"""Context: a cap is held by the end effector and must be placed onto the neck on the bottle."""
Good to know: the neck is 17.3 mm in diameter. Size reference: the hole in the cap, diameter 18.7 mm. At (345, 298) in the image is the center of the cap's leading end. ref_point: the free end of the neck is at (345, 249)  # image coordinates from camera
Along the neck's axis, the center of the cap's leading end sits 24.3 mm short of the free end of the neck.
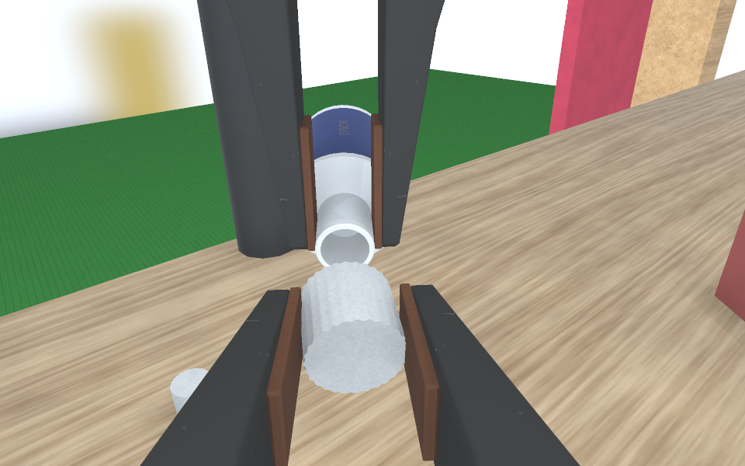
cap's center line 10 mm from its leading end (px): (350, 327)
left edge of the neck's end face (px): (315, 250)
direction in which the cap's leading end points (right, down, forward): [-0.15, -0.54, 0.83]
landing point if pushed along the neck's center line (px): (344, 243)
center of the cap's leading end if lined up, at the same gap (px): (345, 305)

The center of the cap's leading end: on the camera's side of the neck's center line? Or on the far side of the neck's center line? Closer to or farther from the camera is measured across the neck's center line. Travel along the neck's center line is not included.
camera's side

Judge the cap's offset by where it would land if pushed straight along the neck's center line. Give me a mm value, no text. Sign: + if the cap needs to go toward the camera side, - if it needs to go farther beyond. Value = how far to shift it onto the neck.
-2

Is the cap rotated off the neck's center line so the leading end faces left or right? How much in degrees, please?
6° left

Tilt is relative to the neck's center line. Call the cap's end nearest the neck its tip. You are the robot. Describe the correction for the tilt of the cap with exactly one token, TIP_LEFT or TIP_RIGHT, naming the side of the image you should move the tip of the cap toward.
TIP_RIGHT

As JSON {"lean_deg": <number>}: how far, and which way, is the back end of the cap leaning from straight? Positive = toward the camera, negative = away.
{"lean_deg": -2}

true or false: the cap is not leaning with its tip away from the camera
true
